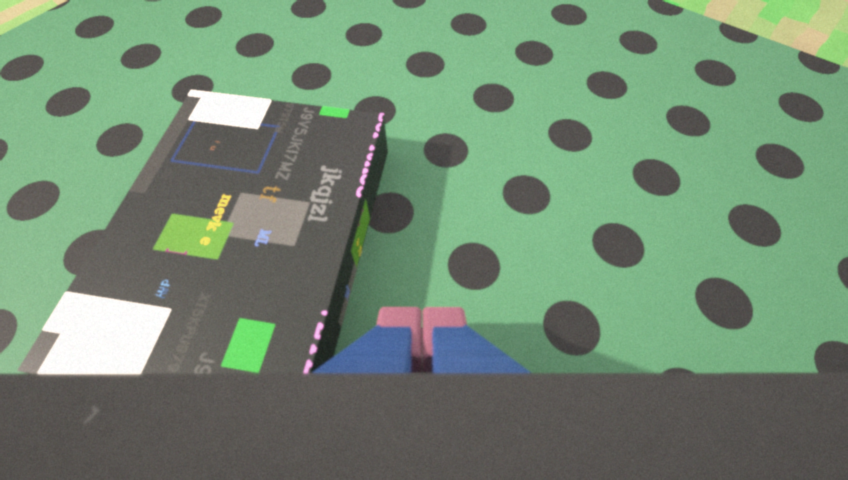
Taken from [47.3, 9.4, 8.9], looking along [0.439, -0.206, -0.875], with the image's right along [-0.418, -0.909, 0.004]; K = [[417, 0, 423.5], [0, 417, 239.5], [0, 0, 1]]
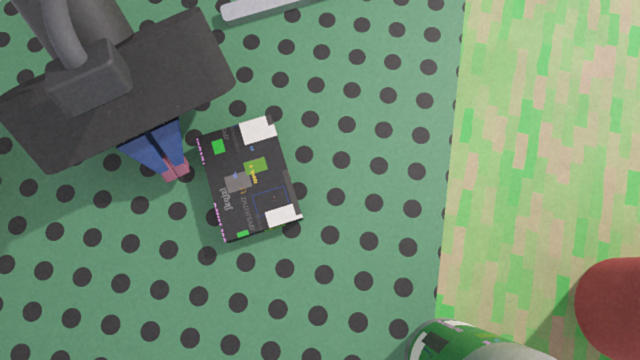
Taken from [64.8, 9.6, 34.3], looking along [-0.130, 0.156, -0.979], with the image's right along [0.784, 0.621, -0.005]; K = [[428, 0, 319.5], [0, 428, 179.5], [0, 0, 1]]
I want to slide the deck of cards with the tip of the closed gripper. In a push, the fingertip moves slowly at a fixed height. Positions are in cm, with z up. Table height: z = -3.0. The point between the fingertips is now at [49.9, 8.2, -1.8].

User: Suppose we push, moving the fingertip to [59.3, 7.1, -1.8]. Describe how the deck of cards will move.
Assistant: It slides, and turns counterclockwise by about 20° (seen from above).

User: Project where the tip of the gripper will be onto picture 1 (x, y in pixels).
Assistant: [341, 97]

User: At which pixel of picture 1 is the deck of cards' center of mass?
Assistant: [244, 236]
